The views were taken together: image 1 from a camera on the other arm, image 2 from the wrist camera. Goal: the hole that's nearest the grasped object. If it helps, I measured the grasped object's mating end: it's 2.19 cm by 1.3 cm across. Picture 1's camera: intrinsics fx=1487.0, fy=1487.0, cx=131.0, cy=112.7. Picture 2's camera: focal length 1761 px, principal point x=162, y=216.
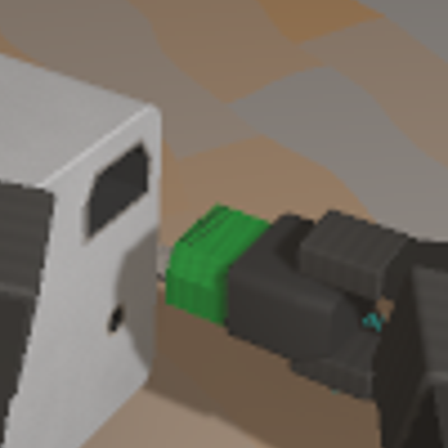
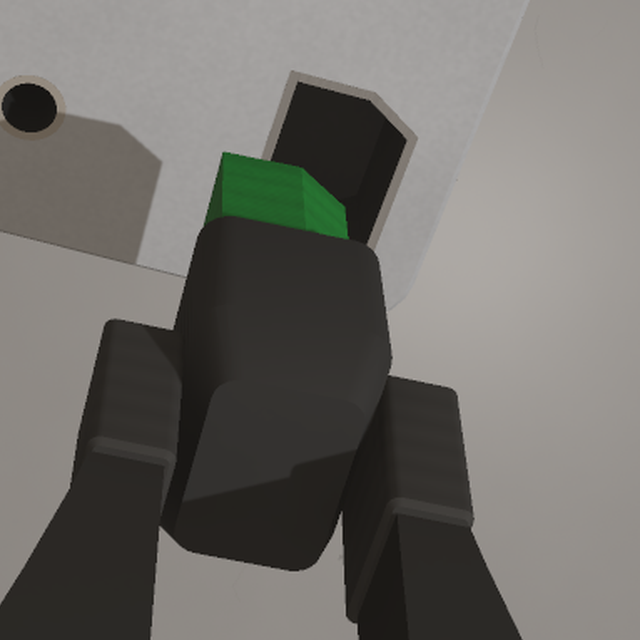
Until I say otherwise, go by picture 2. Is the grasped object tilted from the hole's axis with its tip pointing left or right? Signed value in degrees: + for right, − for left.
-1

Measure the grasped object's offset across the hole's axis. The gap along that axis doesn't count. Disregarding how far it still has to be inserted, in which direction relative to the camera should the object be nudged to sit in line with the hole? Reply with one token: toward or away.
away

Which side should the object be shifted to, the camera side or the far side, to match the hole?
The far side, 2.6 mm.

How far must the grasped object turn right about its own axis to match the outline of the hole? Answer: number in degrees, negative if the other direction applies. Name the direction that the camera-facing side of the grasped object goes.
3
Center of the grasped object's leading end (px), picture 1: x=195, y=248
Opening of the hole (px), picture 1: x=118, y=186
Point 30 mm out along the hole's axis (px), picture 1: x=248, y=235
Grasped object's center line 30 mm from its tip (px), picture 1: x=330, y=300
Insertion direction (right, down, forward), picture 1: [-0.83, -0.29, 0.47]
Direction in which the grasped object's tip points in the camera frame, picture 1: [-0.83, -0.28, 0.49]
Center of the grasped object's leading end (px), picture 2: x=261, y=257
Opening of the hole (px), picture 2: x=325, y=184
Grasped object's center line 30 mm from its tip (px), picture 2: x=266, y=443
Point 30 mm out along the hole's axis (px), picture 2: x=335, y=343
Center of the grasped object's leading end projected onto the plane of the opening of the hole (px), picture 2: x=261, y=165
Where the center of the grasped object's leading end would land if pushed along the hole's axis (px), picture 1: x=117, y=218

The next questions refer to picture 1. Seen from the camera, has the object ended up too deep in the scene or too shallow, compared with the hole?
Too deep

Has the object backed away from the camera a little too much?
Yes
